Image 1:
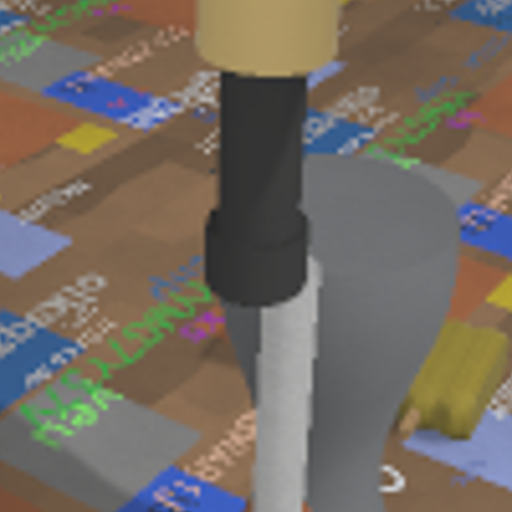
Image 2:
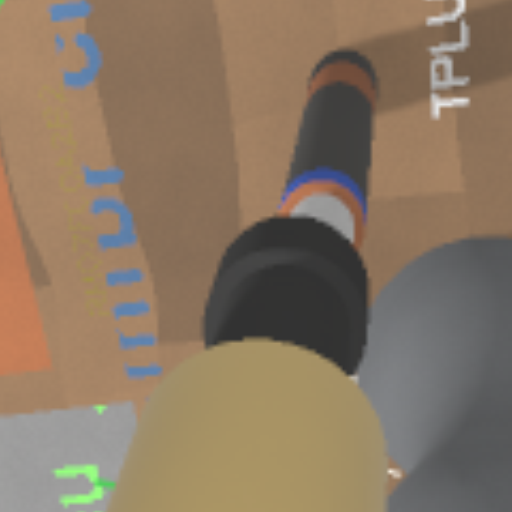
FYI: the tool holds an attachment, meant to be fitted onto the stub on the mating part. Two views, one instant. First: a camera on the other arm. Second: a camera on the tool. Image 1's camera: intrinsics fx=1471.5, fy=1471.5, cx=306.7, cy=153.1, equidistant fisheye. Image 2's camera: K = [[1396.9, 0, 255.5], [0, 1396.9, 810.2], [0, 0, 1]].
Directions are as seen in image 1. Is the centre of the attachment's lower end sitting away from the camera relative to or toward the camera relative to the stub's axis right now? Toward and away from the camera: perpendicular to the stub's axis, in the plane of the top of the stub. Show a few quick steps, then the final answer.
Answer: Image 1: leading end at [255, 280], stub at [292, 266]
Image 2: leading end at [291, 294], stub at [297, 378]
Let g be the gap along the axis, d the offset away from image 1's camera, and s the offset to the right in image 1
s ≈ -5.5 mm
In image 1 it looks -2.4 mm out along the axis: 0.85 g + 0.53 d + 0.01 s = -2.4
In image 2 it looks -1.8 mm across the axis (right is positive): 0.74 d - 0.67 s = -1.8
Solving: g = 1.9 mm, d = -7.4 mm
=> Toward
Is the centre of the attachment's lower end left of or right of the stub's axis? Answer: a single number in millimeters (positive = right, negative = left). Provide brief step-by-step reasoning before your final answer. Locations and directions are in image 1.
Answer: Leading end at [255, 280], stub at [292, 266]
Gap along the axis ≈ 2.0 mm
Pushed straight on, it lands at [254, 291]
Its miss has a component of 35.8 px left
Scale that way ≈ 6.52 px/mm
Offset = 35.8 / 6.52 = 5.5 mm
=> -5.5
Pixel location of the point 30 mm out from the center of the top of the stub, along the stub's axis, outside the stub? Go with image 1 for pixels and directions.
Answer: [302, 92]
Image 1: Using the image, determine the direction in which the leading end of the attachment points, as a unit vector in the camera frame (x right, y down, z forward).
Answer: [-0.06, 0.88, 0.47]
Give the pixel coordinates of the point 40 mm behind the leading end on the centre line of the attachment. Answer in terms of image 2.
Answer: [257, 475]
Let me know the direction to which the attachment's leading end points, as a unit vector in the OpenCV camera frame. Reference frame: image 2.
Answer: [0.08, -0.63, 0.77]
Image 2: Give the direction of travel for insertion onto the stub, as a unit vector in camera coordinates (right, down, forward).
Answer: [0.08, -0.63, 0.77]
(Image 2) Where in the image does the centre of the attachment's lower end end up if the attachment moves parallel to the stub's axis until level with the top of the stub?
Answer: [293, 288]
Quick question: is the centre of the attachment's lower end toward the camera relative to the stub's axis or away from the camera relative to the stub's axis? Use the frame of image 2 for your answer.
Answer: Toward
